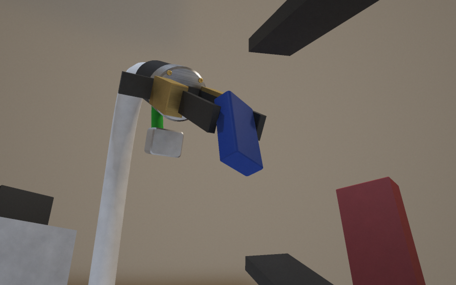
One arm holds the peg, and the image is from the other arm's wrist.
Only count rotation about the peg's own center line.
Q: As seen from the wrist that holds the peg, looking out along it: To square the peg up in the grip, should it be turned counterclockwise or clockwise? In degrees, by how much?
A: 24° clockwise

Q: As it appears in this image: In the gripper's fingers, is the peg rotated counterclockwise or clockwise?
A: clockwise

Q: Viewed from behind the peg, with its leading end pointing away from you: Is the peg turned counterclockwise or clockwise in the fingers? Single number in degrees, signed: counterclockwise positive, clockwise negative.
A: +24
